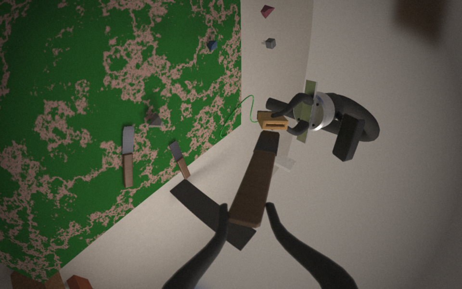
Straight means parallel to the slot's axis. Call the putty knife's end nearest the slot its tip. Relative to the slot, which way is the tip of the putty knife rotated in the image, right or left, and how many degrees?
Right, 20 degrees
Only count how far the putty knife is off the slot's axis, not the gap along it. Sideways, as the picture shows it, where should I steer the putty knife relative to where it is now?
Further right
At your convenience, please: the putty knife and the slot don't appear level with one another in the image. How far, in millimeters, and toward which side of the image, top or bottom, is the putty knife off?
Toward the bottom, 5.5 mm
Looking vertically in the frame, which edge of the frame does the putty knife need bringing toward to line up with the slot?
The top edge
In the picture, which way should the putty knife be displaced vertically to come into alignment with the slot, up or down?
Up
